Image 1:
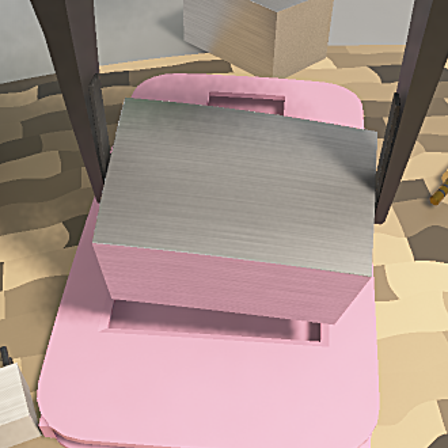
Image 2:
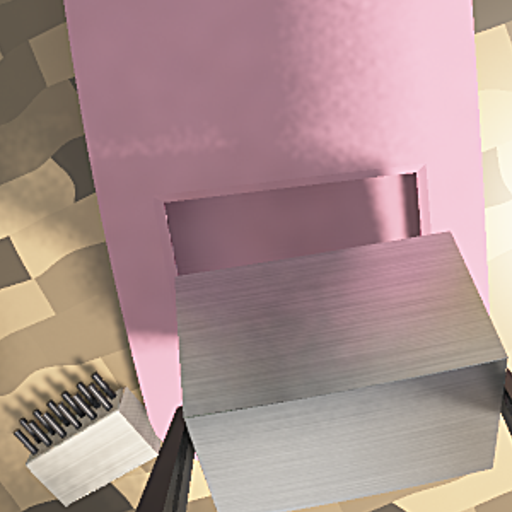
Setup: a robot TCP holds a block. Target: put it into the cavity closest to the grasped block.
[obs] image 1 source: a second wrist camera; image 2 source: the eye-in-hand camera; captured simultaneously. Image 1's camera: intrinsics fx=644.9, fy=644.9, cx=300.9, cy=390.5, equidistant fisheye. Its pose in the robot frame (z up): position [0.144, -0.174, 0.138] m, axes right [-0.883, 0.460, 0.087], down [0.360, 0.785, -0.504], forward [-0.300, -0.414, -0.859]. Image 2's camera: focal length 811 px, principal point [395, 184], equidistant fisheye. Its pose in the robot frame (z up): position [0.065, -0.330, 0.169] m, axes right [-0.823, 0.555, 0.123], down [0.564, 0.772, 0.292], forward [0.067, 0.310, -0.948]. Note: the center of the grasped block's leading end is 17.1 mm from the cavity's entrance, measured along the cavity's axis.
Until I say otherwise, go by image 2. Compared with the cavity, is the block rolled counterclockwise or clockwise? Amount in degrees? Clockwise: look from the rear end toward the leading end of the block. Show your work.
Across its leading end, its midline runs from [191, 336] to [447, 292]
Matched to the cavity, that would run from [191, 337] to [448, 291]
So it's rolled about 1° clockwise
Answer: Clockwise, 1°
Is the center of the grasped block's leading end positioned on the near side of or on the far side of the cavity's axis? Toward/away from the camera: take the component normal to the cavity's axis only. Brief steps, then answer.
Image 2: leading end at [320, 315], cavity at [299, 265]
Image 1: leading end at [231, 246], cavity at [219, 278]
Let g be the gap along the axis, d the offset away from image 2's camera, and s the offset to the right in image 2
s ≈ 3.7 mm
In image 2 it looks 10.0 mm out along the axis: 0.39 g + 0.92 d - 0.03 s = 10.0
In image 1 it looks 7.7 mm out along the axis: 0.65 g - 0.75 d - 0.14 s = 7.7
Solving: g = 17.0 mm, d = 3.8 mm
Answer: Far side
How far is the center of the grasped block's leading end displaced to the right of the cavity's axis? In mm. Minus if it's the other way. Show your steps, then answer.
Leading end at [320, 315], cavity at [299, 265]
Gap along the axis ≈ 17.1 mm
Pushed straight in, it lands at [317, 280]
Its miss has a component of 17.4 px right
Scale that way ≈ 4.67 px/mm
Offset = 17.4 / 4.67 = 3.7 mm
Answer: 3.7
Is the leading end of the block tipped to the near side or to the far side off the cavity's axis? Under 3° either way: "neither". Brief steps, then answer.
If it were straight, the block would be seen about 26° from end-on
It's seen about 46° from end-on
Its rear end leans 46 - 26 = 20° to the far side, so its leading end points to the near side
Answer: Near side
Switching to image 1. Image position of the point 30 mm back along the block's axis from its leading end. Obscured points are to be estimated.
[241, 185]
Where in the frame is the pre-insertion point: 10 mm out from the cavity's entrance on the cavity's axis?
[219, 252]
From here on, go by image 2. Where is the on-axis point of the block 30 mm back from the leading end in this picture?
[351, 437]
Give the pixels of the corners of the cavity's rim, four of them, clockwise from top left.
[163, 204], [417, 173], [428, 320], [191, 349]
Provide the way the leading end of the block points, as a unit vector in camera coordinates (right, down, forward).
[-0.24, -0.58, 0.78]
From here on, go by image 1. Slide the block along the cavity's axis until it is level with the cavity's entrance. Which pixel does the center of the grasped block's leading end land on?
[231, 291]
